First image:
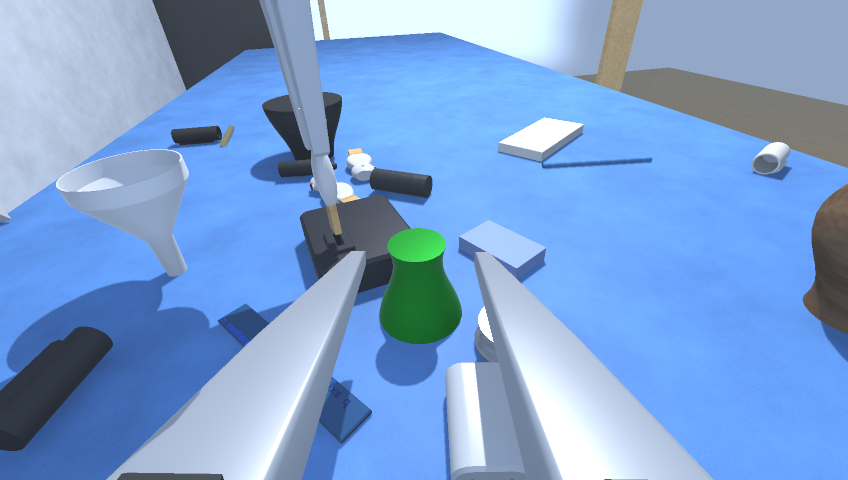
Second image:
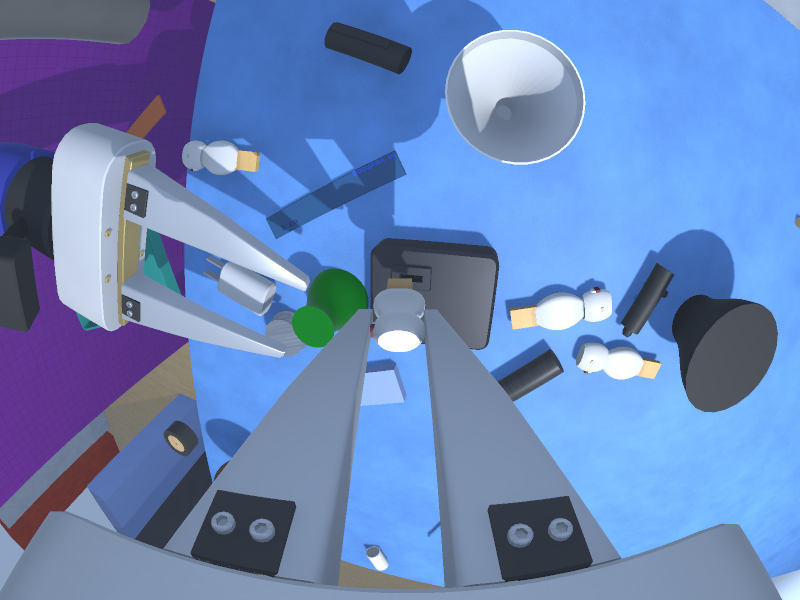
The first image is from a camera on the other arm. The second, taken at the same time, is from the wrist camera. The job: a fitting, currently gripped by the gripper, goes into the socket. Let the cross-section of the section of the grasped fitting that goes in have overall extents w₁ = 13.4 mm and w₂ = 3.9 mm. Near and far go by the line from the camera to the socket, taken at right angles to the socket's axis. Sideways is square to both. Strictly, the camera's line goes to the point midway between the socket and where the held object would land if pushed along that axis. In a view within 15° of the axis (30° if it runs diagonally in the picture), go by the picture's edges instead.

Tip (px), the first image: (336, 230)
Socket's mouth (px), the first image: (338, 239)
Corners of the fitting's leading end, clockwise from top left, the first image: (331, 228), (337, 226), (342, 233), (335, 235)
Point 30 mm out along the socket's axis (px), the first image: (329, 194)
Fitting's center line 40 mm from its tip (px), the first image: (320, 161)
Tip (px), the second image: (399, 281)
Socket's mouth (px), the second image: (411, 278)
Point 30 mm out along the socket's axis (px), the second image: (401, 297)
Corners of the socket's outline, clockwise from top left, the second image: (399, 273), (422, 276), (422, 282), (399, 280)
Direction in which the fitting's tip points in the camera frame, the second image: [0.01, -0.39, 0.92]
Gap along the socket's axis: 9.0 mm
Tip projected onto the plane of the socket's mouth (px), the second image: (403, 276)
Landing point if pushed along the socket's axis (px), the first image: (339, 243)
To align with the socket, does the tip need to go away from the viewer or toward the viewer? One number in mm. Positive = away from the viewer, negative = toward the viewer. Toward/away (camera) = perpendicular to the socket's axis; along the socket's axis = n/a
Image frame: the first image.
4.9
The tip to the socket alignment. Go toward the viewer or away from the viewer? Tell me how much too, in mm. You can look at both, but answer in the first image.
Away, 4.9 mm
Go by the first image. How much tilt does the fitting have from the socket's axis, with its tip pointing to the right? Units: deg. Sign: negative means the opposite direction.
1
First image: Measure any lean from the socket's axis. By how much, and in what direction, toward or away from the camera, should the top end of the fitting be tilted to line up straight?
11° toward the camera
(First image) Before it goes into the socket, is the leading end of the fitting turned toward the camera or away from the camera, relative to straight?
toward
